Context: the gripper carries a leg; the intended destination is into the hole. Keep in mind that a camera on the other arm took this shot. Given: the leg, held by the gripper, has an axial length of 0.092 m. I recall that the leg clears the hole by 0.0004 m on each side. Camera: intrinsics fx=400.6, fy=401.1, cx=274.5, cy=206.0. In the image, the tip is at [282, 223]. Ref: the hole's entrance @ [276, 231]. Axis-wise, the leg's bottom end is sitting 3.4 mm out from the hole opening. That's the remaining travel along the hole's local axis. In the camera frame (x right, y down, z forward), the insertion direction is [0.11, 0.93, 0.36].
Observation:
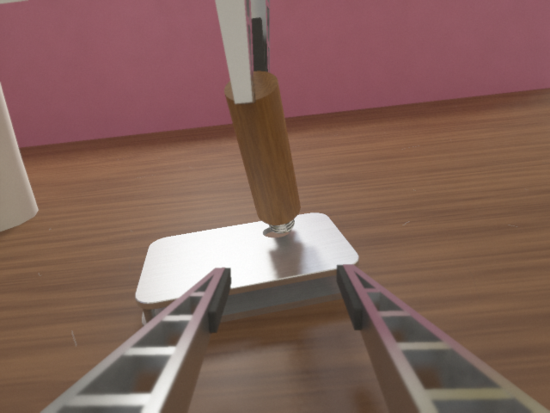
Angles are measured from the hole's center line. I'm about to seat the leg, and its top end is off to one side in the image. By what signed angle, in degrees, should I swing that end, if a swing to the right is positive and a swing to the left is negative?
4°
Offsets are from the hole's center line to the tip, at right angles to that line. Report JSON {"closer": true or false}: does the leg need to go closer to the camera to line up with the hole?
{"closer": true}
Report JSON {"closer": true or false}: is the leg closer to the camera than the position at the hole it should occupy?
{"closer": false}
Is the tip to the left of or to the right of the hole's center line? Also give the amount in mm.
3.6 mm right
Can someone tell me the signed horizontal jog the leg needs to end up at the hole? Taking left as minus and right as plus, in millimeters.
-3.6 mm
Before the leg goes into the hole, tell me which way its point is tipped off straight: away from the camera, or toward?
Away
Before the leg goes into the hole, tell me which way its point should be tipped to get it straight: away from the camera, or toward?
Toward
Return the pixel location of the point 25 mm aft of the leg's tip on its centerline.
[275, 194]
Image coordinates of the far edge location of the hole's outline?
[276, 225]
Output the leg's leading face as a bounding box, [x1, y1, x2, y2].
[269, 214, 294, 233]
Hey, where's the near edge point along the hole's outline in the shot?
[277, 237]
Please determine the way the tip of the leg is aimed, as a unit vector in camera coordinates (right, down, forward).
[0.16, 0.67, 0.73]
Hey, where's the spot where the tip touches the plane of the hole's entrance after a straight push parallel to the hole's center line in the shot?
[282, 229]
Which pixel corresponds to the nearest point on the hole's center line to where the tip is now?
[276, 226]
